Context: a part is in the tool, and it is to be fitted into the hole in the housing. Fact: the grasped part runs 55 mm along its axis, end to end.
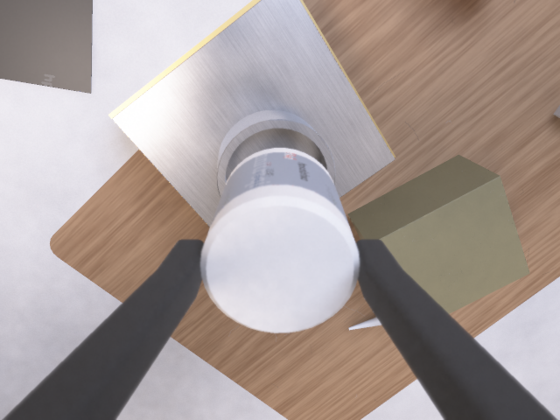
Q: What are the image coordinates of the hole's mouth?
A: [277, 179]
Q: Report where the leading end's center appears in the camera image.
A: [280, 201]
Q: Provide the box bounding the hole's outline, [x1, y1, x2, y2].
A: [225, 128, 327, 226]
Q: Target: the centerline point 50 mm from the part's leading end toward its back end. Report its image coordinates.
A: [280, 264]
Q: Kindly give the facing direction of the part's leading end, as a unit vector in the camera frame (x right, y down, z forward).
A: [0.00, -0.40, 0.92]
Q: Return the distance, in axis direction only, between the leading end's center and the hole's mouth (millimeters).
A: 27.8 mm
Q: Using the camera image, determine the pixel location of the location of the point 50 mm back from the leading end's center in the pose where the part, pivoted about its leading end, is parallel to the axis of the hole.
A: [300, 263]
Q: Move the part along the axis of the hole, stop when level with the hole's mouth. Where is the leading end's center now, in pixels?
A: [272, 179]
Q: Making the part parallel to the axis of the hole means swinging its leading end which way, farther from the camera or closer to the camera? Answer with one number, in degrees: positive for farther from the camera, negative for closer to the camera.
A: -2
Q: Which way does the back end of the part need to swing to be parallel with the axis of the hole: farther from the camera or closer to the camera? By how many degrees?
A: farther, 2 degrees
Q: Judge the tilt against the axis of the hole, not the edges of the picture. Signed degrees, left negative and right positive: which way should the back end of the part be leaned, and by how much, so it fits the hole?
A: +7°
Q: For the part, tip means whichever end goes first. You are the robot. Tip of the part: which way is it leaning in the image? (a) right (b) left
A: a
